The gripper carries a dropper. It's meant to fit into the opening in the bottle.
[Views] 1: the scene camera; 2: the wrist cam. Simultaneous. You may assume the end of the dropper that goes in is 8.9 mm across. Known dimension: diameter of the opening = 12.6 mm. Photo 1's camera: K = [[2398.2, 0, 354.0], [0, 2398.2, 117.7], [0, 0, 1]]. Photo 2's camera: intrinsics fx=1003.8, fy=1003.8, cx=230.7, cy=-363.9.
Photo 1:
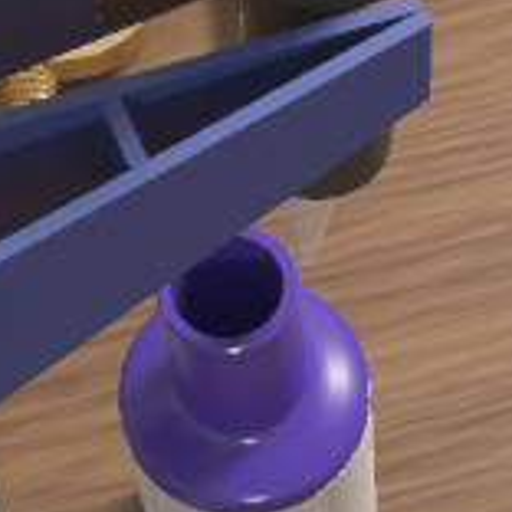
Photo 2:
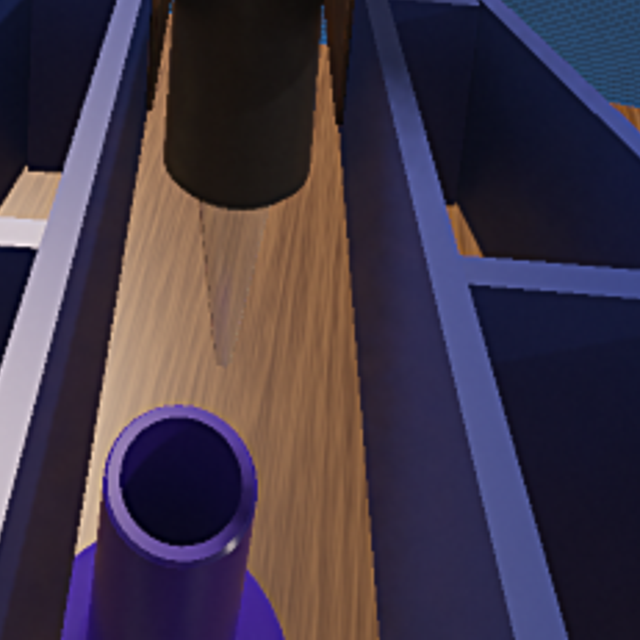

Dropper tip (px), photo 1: (304, 258)
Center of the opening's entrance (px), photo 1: (227, 286)
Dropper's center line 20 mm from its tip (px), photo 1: (312, 154)
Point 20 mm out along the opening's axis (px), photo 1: (213, 200)
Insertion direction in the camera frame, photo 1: [0.02, 0.50, 0.87]
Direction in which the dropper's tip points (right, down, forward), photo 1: [-0.06, 0.58, 0.81]
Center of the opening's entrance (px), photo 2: (181, 477)
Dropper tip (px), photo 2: (222, 359)
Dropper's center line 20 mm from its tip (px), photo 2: (234, 188)
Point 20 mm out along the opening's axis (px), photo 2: (202, 318)
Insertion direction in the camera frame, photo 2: [-0.11, 0.97, 0.23]
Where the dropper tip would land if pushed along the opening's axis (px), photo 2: (216, 404)
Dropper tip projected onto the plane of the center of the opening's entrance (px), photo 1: (306, 283)

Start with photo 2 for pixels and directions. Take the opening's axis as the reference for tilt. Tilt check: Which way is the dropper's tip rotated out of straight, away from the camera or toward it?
The tip is rotated 6° toward the camera.

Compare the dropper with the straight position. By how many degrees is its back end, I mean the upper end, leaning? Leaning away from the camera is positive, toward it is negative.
+6°

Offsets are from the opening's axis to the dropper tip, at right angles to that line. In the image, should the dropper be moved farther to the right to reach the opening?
No

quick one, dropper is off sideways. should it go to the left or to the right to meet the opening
to the left

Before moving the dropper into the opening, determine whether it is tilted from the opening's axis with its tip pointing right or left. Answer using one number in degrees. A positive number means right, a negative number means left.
3

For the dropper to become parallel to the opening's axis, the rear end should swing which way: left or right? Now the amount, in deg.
Right, 3°

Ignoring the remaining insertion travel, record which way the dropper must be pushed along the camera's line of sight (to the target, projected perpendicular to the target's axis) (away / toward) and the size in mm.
Toward, 8 mm

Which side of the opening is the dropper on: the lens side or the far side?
the far side

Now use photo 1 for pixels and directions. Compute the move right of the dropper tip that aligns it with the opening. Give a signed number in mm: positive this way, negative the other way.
-9
